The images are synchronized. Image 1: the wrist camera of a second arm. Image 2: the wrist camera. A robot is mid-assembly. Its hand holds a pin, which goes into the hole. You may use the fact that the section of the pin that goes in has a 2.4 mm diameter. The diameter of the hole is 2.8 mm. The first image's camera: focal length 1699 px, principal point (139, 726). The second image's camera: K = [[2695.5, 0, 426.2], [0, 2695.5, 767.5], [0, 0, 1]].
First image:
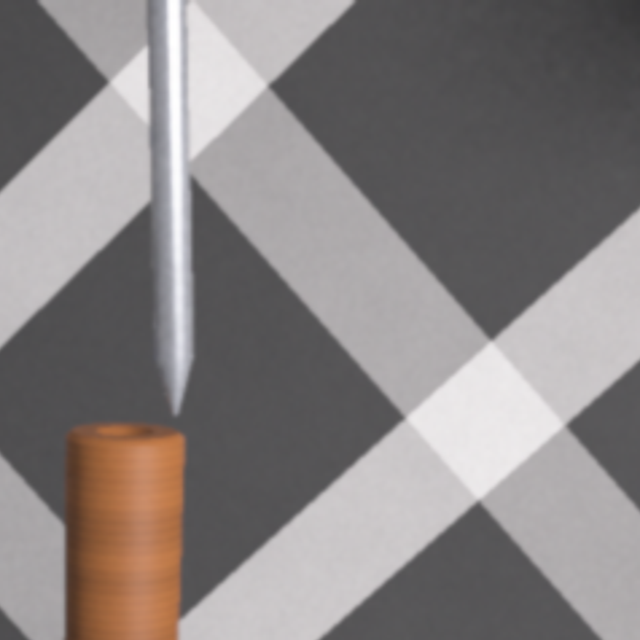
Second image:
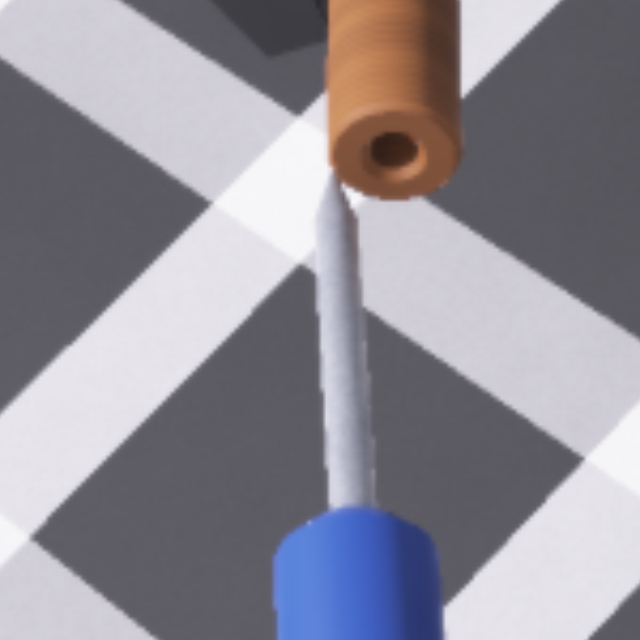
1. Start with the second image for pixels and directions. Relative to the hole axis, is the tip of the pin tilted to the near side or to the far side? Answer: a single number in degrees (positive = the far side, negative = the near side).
-1
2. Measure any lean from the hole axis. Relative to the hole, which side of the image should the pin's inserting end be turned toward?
Right
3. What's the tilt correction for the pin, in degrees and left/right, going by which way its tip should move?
3° right
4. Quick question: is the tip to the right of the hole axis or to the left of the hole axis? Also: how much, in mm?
3 mm left
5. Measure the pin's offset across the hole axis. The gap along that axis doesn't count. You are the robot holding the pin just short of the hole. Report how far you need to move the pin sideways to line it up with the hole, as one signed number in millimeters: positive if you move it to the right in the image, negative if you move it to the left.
+3 mm
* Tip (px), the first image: (174, 414)
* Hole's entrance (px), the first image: (125, 431)
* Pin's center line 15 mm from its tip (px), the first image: (170, 167)
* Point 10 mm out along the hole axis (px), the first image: (128, 271)
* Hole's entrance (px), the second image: (393, 156)
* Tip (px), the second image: (332, 172)
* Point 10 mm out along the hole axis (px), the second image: (393, 289)
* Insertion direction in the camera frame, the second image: [0.00, -0.84, 0.54]
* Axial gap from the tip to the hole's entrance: 1 mm
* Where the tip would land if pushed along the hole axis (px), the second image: (333, 155)
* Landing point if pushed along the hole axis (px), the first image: (174, 435)
